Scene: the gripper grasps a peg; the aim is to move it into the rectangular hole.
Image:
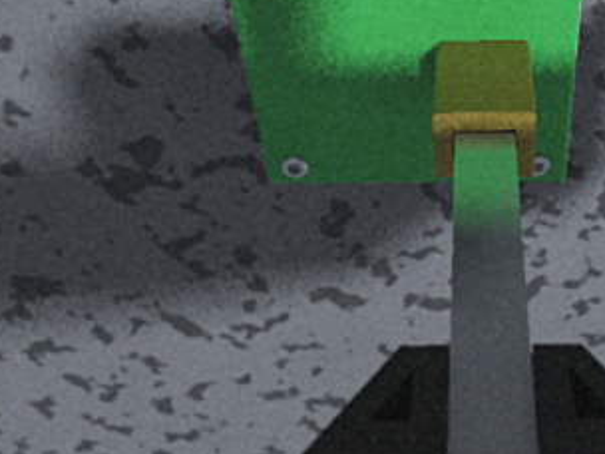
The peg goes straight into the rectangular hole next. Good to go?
Yes. It's lined up and straight, so guide it straight in.

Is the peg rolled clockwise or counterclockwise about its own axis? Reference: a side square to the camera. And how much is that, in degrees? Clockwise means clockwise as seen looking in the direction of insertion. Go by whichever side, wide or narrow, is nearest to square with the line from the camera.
clockwise, 1°
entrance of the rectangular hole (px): (484, 147)
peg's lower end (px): (484, 148)
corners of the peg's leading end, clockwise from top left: (454, 132), (514, 132), (513, 163), (455, 164)
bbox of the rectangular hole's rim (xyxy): [453, 130, 515, 164]
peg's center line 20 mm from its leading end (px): (487, 258)
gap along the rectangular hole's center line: 0.2 mm
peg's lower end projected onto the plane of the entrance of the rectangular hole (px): (484, 147)
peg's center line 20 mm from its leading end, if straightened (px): (487, 257)
